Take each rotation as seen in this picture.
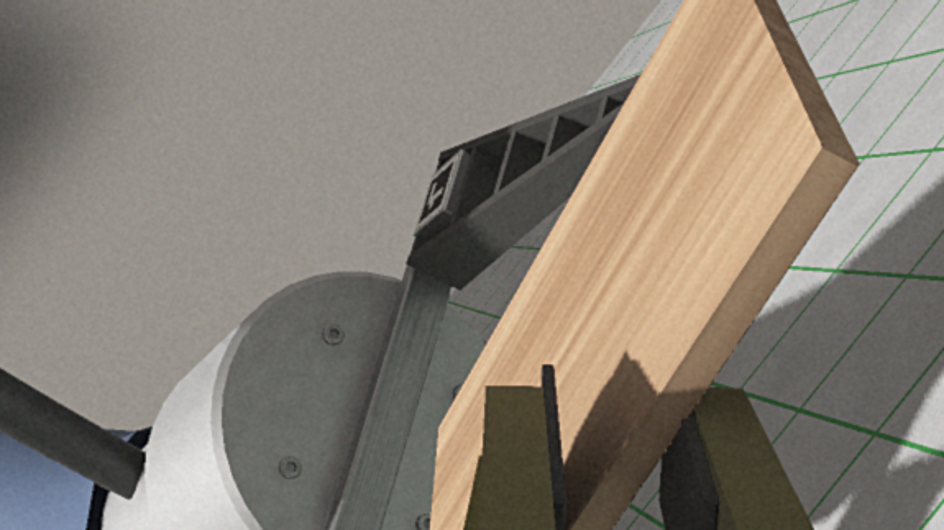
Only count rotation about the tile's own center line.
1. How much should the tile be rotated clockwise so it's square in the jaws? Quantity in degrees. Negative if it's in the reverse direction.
-26
